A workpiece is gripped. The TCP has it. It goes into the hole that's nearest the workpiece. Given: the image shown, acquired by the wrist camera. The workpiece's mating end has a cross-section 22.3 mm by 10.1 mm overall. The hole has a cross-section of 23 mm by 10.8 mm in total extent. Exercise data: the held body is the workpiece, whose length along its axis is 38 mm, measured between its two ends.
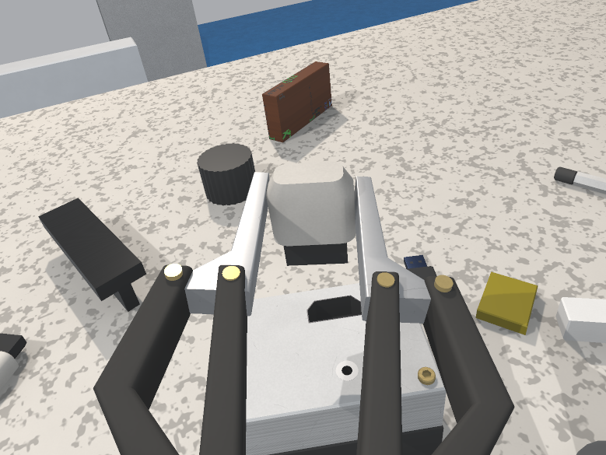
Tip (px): (317, 255)
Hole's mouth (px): (334, 308)
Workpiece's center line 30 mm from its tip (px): (310, 192)
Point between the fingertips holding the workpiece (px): (312, 186)
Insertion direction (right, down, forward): [0.10, 0.82, 0.56]
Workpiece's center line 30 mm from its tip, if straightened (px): (309, 189)
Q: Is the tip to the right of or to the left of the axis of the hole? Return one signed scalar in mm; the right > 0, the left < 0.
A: -4.4
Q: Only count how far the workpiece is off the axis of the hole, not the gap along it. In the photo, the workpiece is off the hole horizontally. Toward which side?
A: The left side
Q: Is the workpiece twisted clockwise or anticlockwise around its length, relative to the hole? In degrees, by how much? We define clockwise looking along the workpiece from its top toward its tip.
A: Clockwise, 8 deg
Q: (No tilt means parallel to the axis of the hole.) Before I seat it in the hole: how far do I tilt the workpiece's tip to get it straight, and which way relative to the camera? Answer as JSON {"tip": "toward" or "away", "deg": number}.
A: {"tip": "toward", "deg": 3}
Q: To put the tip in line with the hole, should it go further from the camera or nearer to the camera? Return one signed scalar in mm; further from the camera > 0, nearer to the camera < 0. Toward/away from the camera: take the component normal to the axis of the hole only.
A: 6.3
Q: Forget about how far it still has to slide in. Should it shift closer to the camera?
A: No
